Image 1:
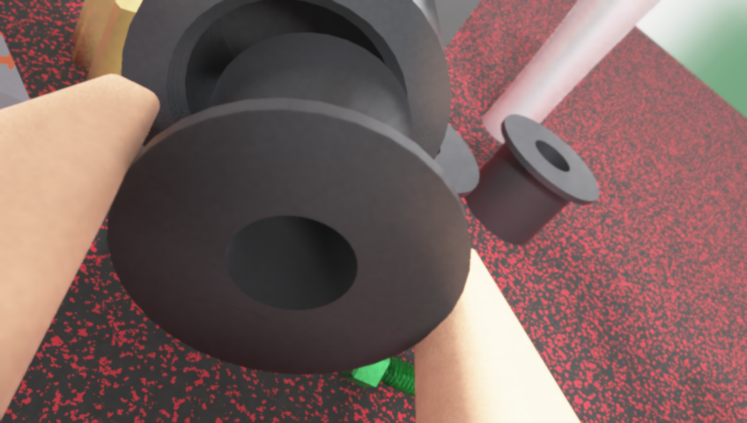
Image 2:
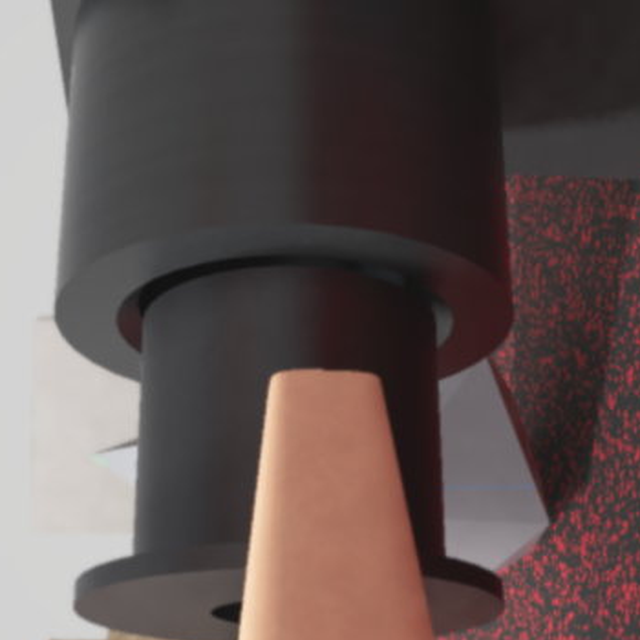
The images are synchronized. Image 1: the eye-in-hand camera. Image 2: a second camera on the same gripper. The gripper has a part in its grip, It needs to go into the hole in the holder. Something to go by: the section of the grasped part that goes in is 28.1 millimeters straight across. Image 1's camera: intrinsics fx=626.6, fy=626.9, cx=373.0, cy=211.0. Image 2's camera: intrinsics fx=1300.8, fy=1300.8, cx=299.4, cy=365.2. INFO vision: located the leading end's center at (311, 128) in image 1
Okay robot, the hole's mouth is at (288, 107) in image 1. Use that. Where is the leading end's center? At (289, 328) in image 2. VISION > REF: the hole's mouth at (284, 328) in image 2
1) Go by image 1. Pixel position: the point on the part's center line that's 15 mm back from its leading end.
(302, 194)
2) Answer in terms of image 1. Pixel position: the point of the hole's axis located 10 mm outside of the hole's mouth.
(280, 147)
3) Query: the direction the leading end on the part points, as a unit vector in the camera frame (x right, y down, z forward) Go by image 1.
[0.00, -0.64, 0.77]
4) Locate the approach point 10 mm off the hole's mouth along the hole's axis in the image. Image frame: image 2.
(284, 423)
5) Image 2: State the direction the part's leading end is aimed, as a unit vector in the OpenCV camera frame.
[0.00, -0.93, 0.36]
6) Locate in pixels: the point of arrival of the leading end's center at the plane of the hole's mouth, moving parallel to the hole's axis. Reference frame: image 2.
(289, 312)
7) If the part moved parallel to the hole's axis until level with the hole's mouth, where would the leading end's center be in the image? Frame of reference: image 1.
(312, 122)
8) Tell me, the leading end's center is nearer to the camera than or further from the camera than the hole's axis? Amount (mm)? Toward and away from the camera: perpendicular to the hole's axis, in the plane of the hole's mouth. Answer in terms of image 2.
4 mm nearer
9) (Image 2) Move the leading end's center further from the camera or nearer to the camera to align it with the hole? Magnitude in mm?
4 mm further
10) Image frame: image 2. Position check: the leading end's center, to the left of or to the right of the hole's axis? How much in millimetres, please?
1 mm right
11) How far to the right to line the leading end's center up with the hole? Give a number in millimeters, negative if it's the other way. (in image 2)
-1
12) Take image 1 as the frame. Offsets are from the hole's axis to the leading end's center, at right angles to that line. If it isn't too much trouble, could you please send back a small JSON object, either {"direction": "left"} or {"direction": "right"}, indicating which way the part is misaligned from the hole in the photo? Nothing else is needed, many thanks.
{"direction": "right"}
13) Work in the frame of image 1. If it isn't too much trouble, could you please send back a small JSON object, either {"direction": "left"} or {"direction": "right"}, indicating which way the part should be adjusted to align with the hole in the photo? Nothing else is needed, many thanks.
{"direction": "left"}
